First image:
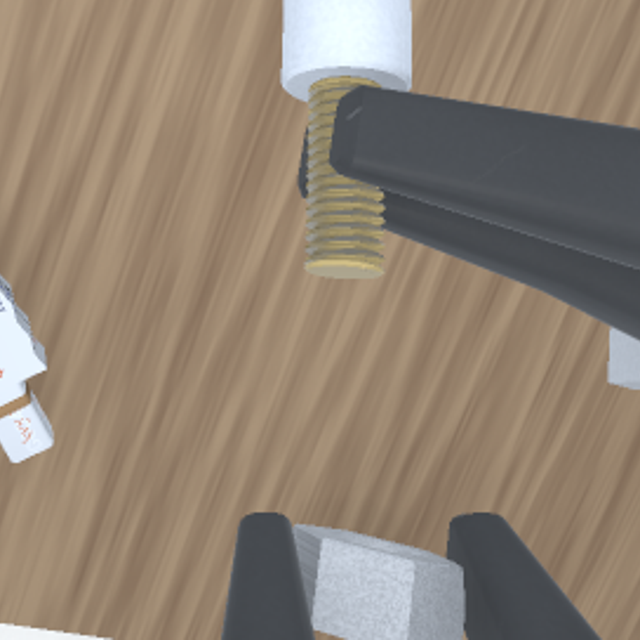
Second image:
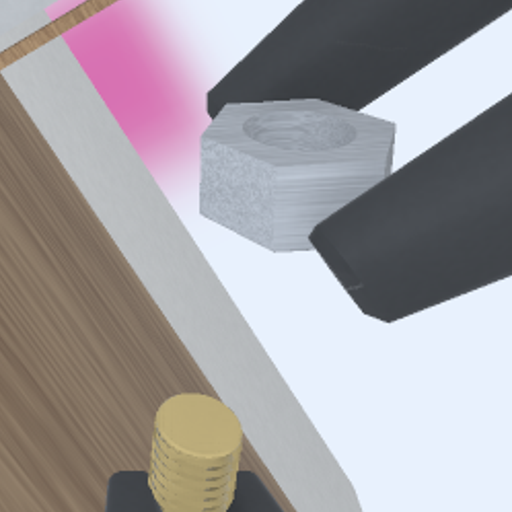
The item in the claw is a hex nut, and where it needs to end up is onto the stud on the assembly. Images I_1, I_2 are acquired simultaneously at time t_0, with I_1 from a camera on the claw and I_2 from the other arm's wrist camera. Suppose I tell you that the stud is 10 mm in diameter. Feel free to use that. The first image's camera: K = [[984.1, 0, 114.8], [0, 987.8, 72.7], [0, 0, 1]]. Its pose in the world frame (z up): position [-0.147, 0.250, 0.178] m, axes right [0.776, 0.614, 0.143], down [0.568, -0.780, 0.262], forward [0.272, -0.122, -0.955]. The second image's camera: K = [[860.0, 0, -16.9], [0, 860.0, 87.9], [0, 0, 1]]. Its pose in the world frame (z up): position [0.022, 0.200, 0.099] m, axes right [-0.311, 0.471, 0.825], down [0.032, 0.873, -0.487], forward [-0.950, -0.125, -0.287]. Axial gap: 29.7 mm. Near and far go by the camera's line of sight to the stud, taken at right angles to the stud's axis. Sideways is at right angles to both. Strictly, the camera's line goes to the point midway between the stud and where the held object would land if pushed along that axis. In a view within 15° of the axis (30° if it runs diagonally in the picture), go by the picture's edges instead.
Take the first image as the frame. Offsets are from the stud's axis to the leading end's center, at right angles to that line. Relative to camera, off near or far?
Near

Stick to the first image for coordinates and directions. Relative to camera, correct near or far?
Far

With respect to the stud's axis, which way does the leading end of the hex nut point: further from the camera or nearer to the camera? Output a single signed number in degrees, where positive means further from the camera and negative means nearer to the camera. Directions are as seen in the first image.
-1

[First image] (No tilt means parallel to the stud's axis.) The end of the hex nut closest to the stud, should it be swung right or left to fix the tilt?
It should be swung left.

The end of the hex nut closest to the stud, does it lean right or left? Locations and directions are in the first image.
It leans right.
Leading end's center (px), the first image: [378, 544]
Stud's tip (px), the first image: [344, 272]
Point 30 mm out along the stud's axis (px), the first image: [342, 539]
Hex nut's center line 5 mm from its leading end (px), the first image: [372, 595]
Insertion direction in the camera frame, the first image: [0.09, -0.93, 0.35]
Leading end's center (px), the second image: [293, 210]
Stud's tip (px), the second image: [199, 422]
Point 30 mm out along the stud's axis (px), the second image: [230, 198]
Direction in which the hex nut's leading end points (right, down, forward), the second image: [0.06, 0.95, 0.32]
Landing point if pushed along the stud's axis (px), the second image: [253, 435]
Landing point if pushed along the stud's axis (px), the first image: [377, 267]
